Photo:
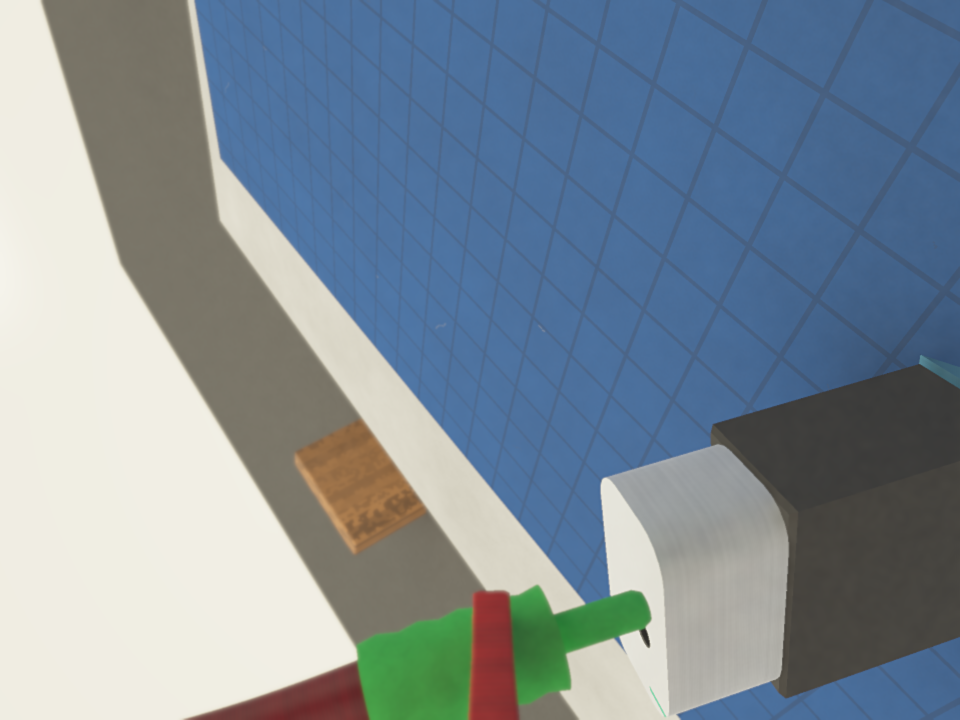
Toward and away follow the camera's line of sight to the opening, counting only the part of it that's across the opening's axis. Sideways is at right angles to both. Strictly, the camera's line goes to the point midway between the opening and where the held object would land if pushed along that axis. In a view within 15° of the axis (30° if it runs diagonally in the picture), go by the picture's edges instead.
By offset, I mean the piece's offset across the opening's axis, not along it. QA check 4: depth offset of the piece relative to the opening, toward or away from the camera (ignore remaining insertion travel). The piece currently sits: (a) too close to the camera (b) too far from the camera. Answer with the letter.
a
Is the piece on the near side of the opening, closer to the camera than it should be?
Yes
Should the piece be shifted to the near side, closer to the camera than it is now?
No
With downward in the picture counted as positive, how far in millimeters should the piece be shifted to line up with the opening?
+3.5 mm
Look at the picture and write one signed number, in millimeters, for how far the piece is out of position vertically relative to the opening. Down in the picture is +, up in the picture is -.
-3.5 mm
